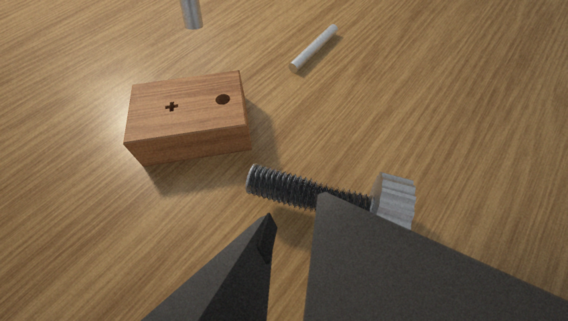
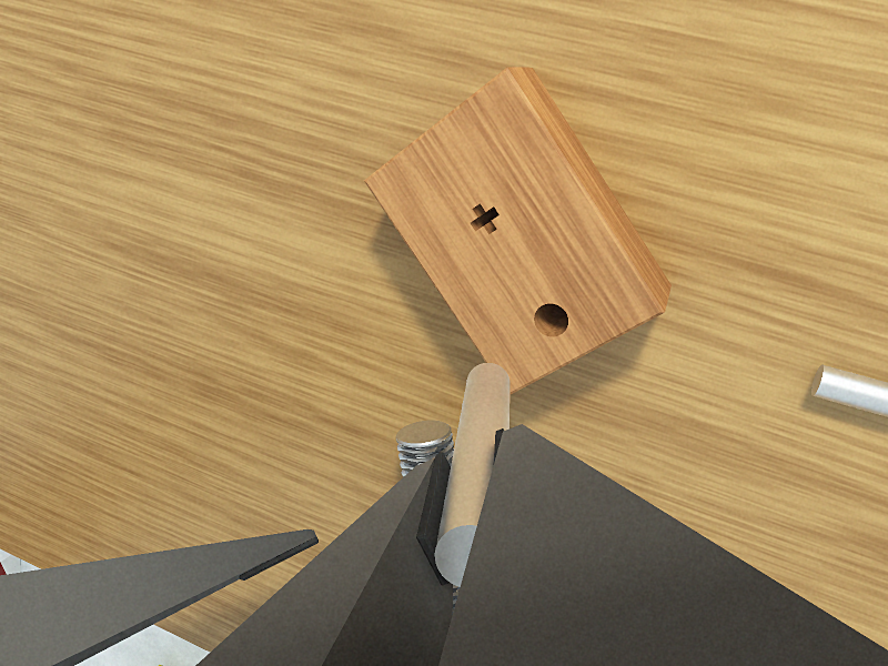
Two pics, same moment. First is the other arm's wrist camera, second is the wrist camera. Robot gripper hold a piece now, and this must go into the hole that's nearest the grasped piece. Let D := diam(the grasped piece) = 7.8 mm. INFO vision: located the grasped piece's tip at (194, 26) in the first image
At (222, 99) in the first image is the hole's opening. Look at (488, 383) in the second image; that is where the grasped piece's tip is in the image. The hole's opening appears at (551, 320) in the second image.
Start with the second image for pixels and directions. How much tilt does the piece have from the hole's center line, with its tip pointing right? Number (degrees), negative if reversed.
-15

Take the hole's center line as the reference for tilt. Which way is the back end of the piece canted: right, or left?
It's canted right.
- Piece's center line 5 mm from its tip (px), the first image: (191, 13)
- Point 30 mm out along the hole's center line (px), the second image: (519, 366)
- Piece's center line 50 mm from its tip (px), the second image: (473, 530)
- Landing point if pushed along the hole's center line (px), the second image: (543, 310)

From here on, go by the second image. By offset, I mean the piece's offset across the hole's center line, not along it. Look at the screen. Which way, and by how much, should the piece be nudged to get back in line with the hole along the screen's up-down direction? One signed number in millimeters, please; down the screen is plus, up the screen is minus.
+2.1 mm

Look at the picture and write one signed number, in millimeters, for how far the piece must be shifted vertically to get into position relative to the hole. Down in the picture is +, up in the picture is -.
+2.1 mm

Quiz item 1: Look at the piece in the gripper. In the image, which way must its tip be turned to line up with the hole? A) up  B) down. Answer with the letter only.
A

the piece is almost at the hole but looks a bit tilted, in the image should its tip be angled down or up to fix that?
its tip should be angled up.
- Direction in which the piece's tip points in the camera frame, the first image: [-0.03, 0.73, 0.69]
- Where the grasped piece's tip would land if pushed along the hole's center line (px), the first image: (217, 100)
